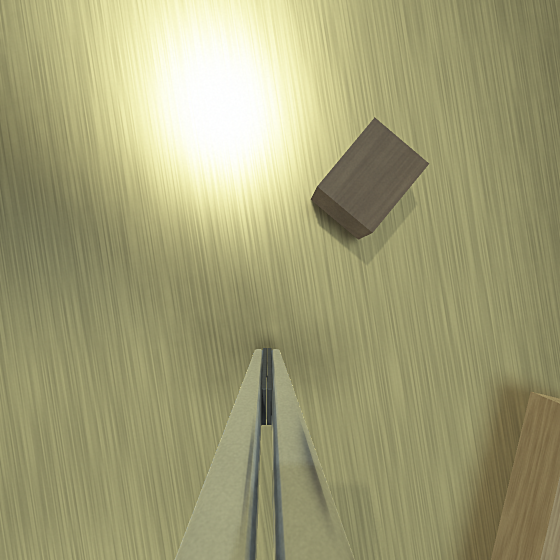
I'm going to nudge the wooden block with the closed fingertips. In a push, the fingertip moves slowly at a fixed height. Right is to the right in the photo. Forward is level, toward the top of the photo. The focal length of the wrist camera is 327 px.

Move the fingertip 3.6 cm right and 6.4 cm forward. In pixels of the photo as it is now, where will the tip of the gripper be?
(351, 210)

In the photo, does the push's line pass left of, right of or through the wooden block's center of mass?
Through it

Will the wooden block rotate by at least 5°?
No
